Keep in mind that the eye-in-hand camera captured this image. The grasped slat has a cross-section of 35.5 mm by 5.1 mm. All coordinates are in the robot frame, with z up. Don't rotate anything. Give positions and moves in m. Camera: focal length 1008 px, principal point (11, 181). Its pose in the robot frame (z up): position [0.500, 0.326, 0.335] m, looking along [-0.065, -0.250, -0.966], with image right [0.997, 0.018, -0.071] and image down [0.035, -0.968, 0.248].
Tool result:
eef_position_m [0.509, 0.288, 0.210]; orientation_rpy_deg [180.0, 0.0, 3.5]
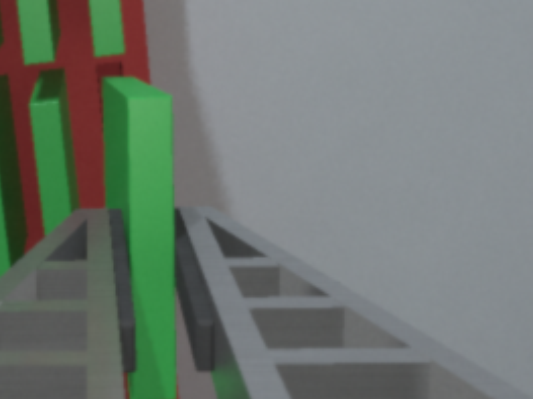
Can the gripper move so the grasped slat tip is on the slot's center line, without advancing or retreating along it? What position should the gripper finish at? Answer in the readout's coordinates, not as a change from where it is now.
[0.510, 0.286, 0.210]
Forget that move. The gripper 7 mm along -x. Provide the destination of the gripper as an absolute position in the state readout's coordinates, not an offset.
[0.502, 0.288, 0.210]
